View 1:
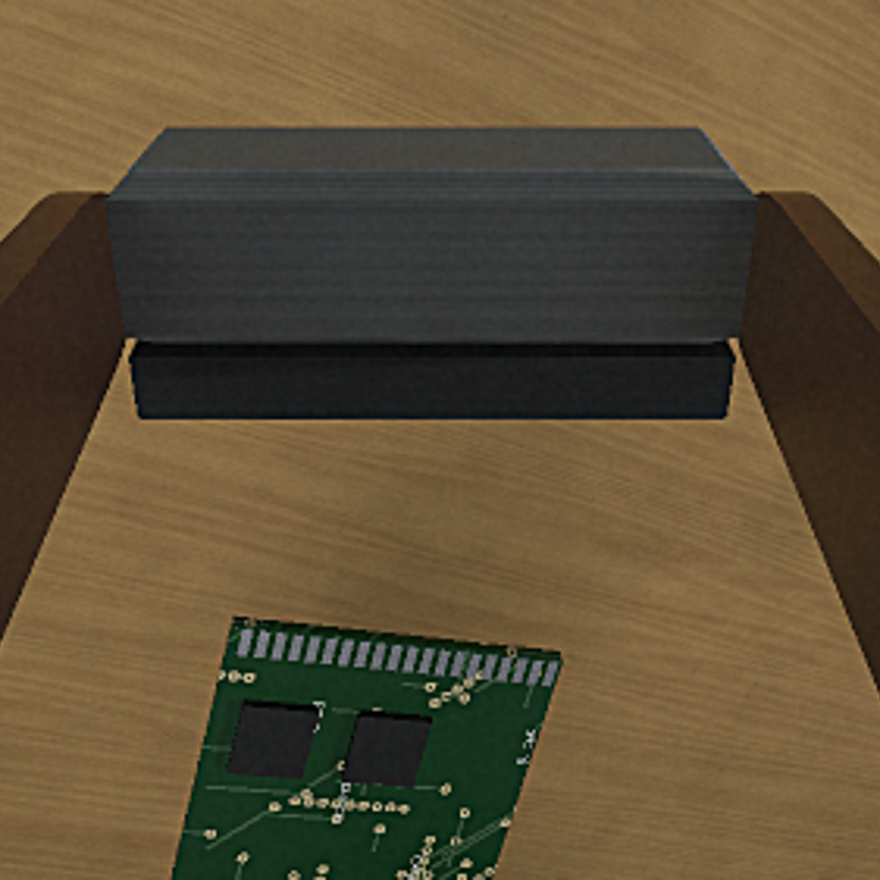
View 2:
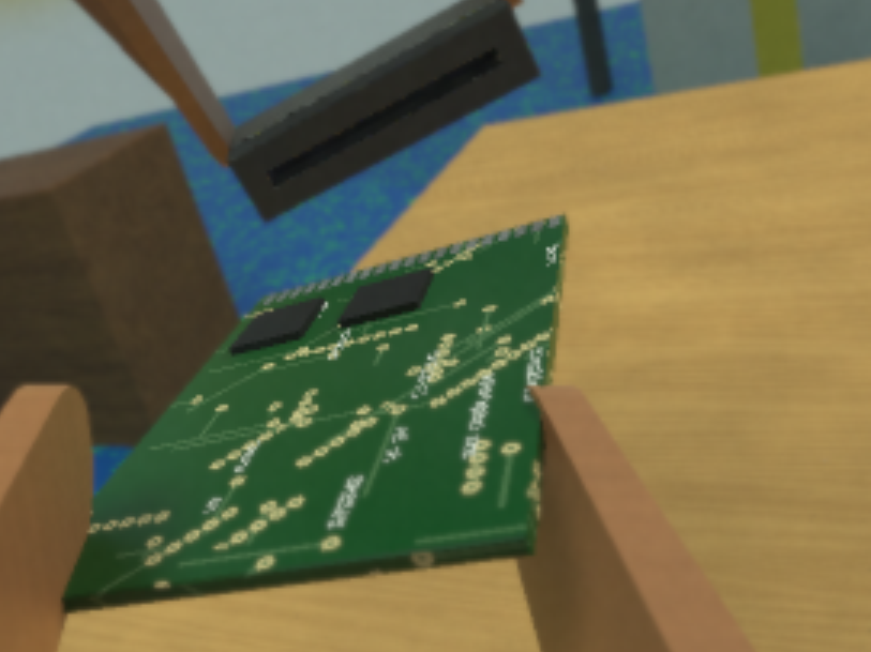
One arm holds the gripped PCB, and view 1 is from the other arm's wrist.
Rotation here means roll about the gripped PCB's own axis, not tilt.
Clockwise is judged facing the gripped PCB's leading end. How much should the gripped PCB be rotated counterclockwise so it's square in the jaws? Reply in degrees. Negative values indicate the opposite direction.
22

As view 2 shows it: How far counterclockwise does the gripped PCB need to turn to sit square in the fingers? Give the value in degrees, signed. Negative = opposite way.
-22

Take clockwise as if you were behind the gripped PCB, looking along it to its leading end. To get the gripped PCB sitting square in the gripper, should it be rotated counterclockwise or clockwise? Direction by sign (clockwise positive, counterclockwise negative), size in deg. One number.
22

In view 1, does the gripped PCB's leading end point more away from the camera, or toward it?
toward
